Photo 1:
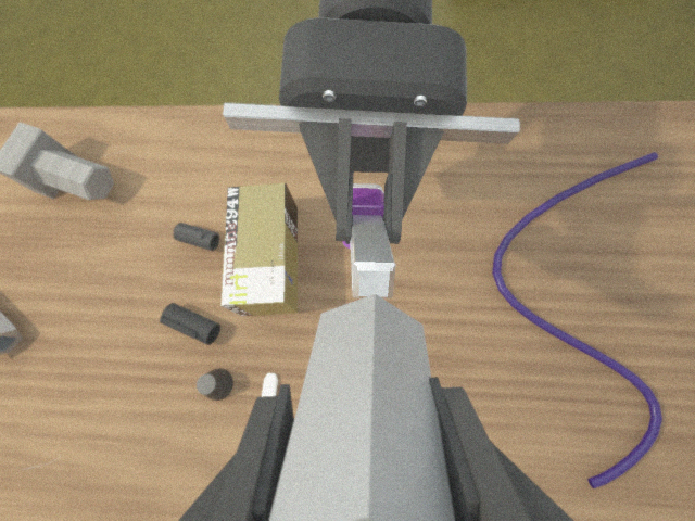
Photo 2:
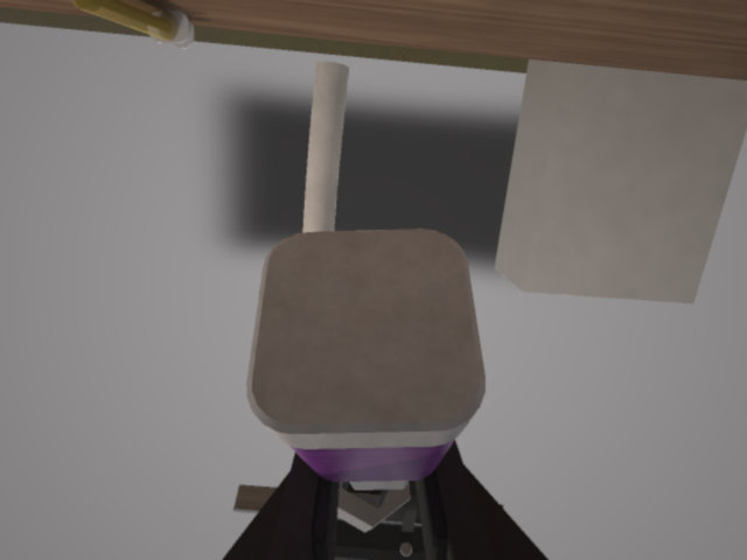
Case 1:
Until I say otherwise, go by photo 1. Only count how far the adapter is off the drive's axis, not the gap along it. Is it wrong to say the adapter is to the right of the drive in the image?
Yes
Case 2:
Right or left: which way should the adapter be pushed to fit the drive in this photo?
It should be pushed to the right.
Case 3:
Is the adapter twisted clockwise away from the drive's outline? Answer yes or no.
No
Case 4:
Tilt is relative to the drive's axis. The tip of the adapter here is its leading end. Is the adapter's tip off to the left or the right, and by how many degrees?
The right, 5°
